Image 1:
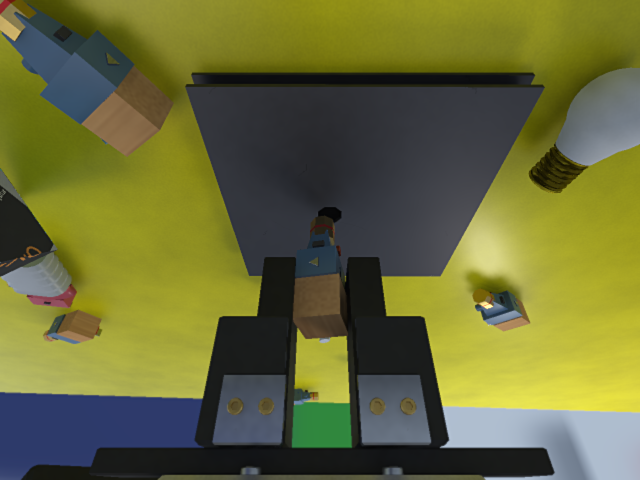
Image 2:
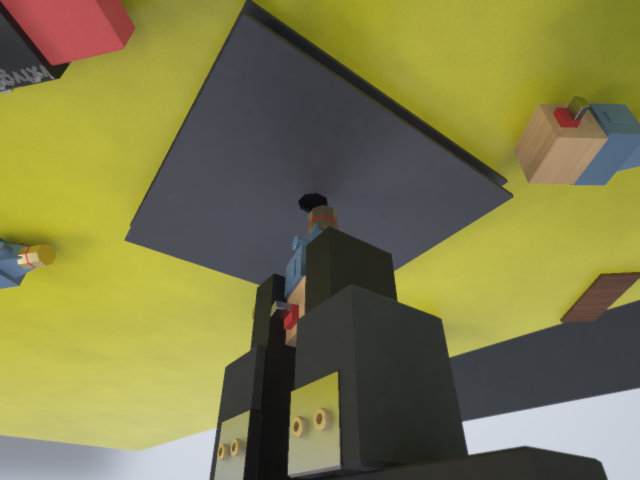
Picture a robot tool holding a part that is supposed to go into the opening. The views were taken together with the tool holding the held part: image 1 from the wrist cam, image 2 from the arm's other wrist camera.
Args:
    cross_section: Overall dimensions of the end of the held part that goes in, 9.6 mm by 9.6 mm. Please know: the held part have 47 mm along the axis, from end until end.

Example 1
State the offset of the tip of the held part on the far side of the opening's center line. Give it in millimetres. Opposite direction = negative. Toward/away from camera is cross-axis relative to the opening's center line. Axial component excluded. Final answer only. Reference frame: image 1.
-2.1
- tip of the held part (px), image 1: (322, 223)
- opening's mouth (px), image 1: (329, 215)
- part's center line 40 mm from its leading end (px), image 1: (321, 307)
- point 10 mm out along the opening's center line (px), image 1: (330, 232)
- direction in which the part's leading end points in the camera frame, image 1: [0.01, -0.80, 0.60]
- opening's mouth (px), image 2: (313, 203)
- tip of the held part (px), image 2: (322, 214)
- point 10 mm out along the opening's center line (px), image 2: (313, 224)
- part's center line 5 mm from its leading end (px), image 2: (323, 225)
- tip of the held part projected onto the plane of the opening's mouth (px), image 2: (322, 201)
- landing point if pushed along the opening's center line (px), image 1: (322, 212)
